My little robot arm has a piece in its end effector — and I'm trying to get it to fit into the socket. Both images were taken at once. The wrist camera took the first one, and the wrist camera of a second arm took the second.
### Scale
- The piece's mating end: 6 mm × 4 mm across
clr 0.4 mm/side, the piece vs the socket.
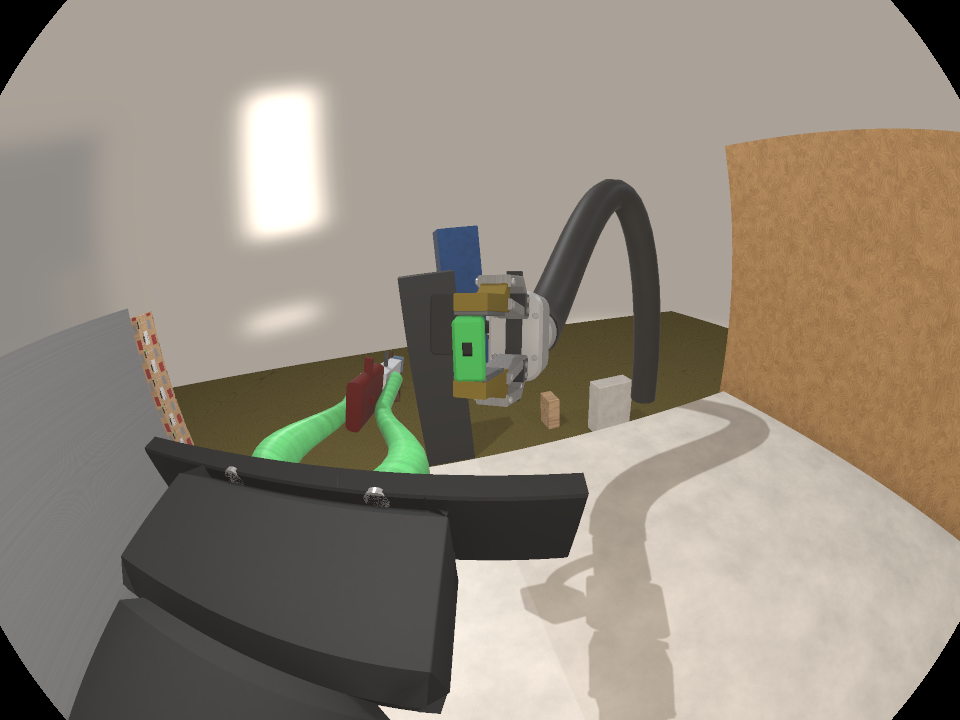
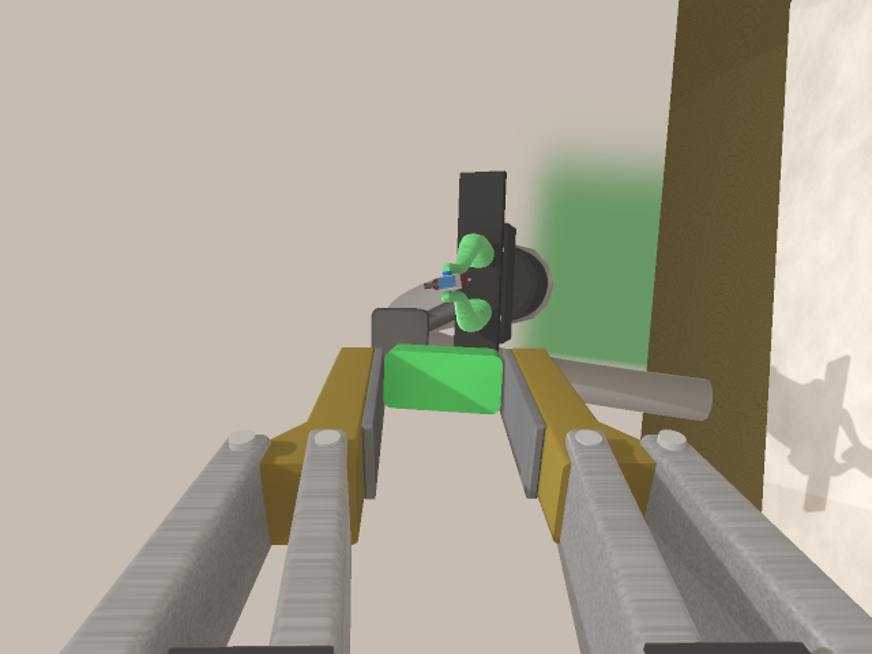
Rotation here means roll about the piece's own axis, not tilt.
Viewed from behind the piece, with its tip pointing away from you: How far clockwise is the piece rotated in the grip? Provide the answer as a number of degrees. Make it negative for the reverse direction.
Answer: 10
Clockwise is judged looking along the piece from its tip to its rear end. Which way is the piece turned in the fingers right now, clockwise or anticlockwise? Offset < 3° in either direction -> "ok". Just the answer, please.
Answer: Anticlockwise
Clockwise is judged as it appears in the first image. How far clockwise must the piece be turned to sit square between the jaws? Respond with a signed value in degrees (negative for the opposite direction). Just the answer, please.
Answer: -10
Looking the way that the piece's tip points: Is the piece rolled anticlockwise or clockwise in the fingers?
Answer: Clockwise
